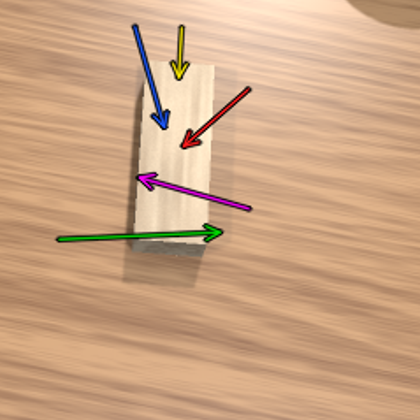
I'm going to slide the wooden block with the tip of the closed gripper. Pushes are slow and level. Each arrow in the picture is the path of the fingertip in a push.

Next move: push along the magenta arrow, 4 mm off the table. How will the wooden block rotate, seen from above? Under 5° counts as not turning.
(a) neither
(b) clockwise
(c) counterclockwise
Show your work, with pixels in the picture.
The push goes from (249, 208) to (139, 177).
In the picture, it goes mostly left.
The center of mass is at (173, 157). Projected to the push's height, it's at (172, 161).
The push's line passes below the center of mass.
Pushing left, below the center of mass, turns it clockwise.
Answer: b
